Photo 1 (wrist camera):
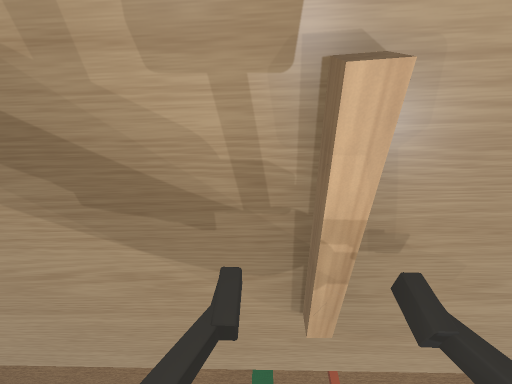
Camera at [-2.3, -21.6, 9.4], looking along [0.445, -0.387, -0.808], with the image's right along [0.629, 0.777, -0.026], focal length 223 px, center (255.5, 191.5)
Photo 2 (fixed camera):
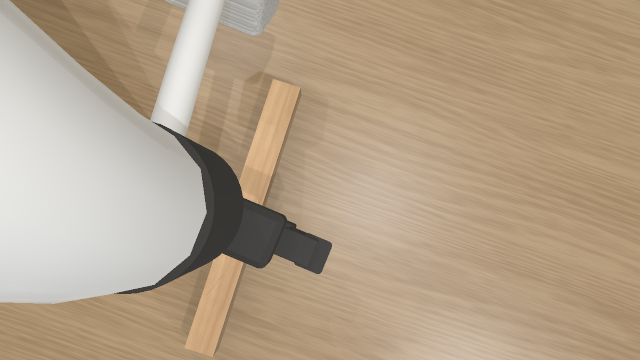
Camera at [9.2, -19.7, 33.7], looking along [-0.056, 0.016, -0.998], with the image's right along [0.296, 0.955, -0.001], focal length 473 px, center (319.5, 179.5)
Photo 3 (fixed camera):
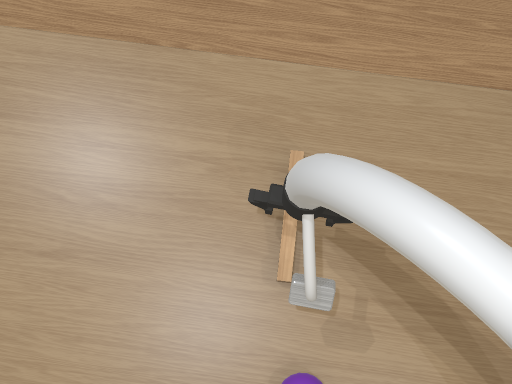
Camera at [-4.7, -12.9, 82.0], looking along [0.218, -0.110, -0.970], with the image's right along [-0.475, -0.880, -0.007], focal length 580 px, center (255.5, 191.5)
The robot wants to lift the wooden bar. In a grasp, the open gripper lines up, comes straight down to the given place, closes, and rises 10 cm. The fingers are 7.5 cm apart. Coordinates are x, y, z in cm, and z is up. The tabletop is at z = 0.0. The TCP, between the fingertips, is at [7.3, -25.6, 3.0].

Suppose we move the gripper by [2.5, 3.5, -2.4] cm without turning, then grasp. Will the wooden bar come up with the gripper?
No.

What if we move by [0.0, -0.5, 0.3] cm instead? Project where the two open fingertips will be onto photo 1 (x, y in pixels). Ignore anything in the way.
[233, 285] and [386, 290]

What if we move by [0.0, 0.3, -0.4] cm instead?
[246, 267] and [396, 272]

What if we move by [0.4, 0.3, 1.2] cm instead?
[250, 300] and [416, 306]

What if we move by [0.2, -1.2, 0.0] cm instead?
[227, 285] and [372, 289]

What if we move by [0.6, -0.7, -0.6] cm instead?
[240, 275] and [379, 280]
